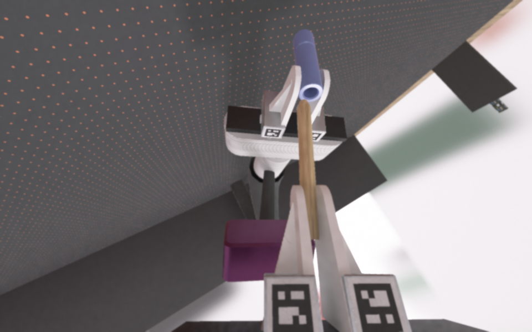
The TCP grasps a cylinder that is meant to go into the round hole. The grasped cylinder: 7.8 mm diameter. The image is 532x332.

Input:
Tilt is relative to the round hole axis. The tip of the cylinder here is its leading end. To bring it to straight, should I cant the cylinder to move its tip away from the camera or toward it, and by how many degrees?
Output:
Tip away from the camera, 4°
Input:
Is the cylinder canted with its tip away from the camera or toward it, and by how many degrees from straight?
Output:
Tip toward the camera, 4°
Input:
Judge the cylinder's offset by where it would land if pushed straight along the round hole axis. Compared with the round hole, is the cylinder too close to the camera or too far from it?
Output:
Too close
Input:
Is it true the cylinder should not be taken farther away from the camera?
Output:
No
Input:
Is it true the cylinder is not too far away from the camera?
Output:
Yes
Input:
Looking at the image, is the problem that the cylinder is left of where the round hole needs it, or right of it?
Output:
It's left of it.
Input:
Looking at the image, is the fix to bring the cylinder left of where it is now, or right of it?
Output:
The fix is to bring it right.
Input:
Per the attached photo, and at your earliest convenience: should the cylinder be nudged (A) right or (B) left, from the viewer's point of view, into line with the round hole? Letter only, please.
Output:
A
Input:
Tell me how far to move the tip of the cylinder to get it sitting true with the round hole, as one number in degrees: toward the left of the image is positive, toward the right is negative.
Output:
3°
